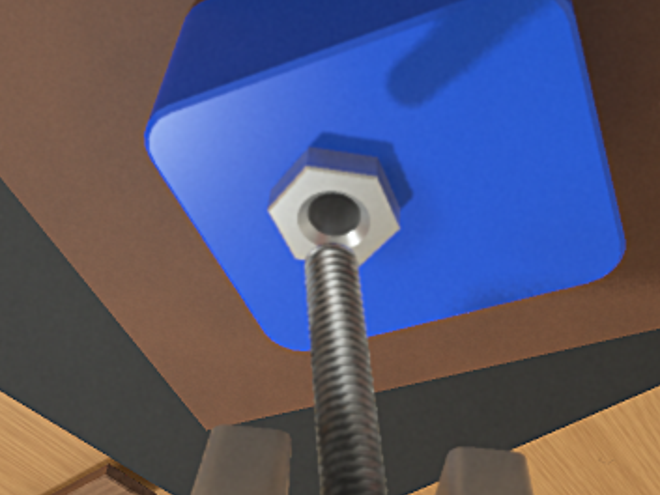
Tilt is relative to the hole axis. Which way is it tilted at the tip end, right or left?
left
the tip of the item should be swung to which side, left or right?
right
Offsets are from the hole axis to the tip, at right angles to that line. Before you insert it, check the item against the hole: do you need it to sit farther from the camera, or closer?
Farther
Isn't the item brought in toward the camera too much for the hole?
Yes
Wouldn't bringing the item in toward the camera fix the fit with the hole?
No
